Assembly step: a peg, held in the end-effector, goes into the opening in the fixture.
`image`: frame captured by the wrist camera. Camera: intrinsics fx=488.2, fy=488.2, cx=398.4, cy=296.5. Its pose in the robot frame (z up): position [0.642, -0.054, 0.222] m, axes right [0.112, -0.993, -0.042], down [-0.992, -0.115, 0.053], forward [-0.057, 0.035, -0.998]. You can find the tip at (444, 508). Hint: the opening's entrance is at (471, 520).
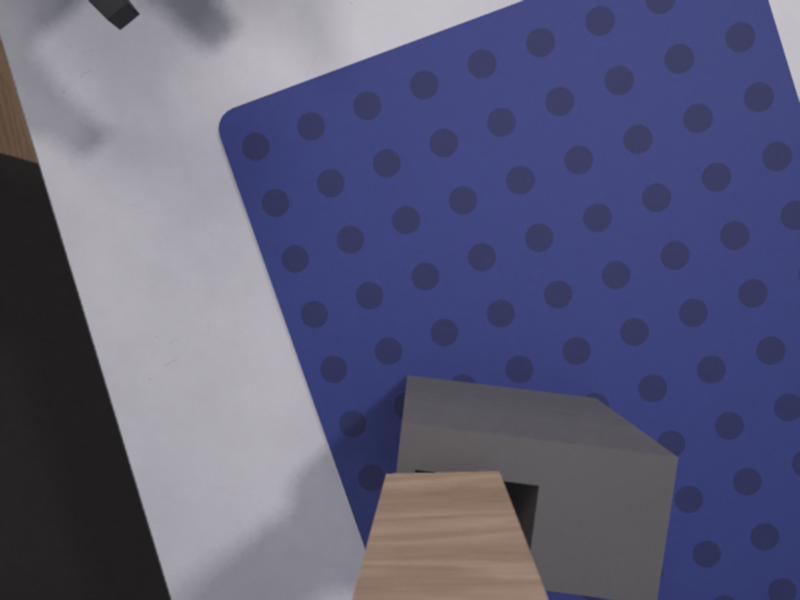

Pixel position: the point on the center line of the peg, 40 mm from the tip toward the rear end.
(447, 572)
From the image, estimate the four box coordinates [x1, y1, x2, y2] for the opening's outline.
[405, 469, 539, 570]
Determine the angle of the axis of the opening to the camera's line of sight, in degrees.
28°
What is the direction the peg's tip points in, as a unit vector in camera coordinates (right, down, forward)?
[0.07, 0.01, 1.00]
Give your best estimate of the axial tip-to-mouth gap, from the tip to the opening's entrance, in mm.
4.3 mm
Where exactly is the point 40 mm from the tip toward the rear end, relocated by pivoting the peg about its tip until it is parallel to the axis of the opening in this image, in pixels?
(451, 581)
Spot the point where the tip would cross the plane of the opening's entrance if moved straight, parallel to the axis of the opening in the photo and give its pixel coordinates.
(443, 503)
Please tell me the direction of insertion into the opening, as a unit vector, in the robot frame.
[0.00, 0.00, -1.00]
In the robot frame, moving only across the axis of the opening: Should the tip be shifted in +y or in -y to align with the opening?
-y
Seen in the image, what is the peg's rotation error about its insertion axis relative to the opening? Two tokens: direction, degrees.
anticlockwise 9
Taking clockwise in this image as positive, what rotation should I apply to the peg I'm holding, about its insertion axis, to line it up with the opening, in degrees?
+9°
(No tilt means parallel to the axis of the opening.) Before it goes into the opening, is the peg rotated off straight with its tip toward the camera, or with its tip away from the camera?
It's rotated with its tip away from the camera.
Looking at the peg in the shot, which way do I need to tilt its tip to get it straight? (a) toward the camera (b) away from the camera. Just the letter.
a
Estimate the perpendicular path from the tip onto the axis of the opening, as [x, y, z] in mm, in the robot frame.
[-4.9, -10.7, 0.0]
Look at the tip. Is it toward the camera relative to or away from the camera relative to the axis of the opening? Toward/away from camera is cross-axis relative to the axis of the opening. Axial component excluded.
toward
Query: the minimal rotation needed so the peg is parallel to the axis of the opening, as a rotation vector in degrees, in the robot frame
[2, -3, 0]
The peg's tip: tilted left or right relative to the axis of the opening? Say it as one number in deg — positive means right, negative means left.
1
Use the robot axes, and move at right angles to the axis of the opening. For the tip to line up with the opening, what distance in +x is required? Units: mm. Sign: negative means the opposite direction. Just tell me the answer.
-4.9
